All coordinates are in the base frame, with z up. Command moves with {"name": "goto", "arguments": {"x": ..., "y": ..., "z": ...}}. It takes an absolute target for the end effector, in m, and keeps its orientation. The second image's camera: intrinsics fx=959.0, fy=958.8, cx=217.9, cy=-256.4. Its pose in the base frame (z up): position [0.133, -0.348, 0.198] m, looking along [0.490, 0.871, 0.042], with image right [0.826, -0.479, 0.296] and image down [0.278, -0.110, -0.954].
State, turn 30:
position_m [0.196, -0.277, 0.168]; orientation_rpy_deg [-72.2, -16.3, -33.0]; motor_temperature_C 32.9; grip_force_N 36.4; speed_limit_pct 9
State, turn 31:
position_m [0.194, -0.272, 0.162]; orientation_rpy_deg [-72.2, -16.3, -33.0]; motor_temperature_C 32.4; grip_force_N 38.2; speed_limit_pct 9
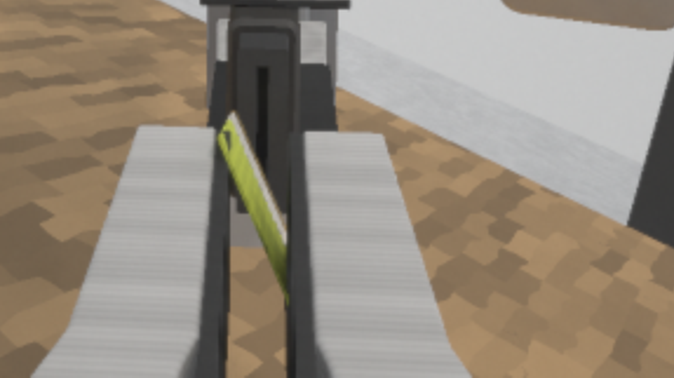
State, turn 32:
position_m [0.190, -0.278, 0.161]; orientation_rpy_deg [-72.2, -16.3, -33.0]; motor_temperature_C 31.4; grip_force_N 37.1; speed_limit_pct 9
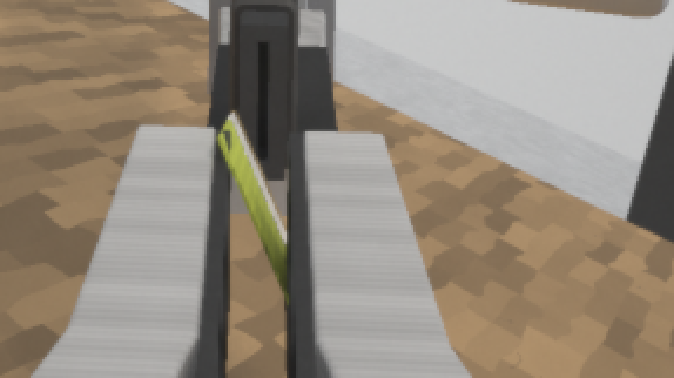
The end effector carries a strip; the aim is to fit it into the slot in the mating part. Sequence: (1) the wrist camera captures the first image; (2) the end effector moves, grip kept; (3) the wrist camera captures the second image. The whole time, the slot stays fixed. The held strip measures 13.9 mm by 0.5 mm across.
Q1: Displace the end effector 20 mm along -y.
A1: {"name": "goto", "arguments": {"x": 0.190, "y": -0.298, "z": 0.161}}
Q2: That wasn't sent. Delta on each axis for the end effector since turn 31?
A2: [-0.004, -0.006, -0.001]
